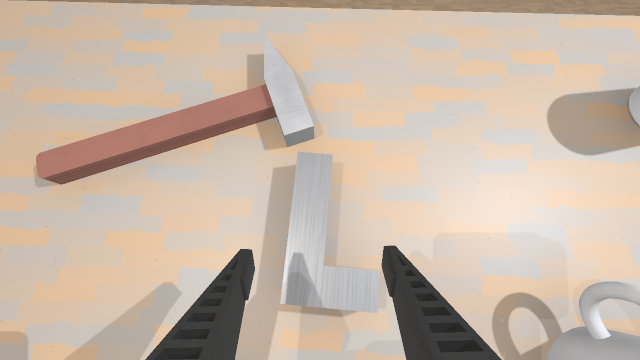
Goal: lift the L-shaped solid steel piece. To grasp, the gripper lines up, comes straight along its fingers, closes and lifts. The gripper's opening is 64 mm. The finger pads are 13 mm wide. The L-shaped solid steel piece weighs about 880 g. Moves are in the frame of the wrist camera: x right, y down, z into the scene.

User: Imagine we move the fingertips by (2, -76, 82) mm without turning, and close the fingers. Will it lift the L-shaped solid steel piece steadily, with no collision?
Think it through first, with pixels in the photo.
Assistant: Open fingertips: (279, 132) and (362, 131)
Their height above the table: 30 mm
Way in: clear.
Between the pads: nothing. They close 5 mm to the side of it.
Answer: No.

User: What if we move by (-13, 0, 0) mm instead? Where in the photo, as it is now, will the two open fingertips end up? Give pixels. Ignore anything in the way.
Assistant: (227, 258) and (356, 255)

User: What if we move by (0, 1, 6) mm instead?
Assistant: (256, 257) and (379, 254)
